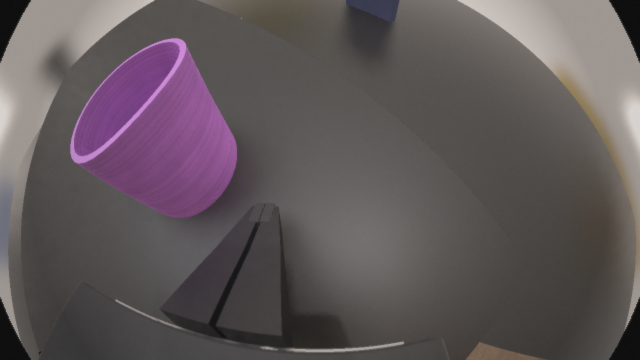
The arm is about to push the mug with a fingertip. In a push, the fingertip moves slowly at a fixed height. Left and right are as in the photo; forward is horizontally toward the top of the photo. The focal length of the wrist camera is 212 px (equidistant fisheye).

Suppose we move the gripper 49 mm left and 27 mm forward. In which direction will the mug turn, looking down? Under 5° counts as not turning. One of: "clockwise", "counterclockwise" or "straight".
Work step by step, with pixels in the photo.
The push goes from (268, 217) to (201, 173).
In the photo, it goes mostly left.
The center of mass is at (160, 136). Projected to the push's height, it's at (176, 152).
The push's line passes through the center of mass.
Pushing left, through the center of mass, slides it with almost no turn.
Answer: straight

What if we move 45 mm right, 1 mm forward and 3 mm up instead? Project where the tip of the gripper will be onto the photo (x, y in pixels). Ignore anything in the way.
(351, 215)

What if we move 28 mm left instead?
(222, 215)

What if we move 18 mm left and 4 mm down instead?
(240, 218)

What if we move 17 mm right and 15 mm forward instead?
(300, 191)
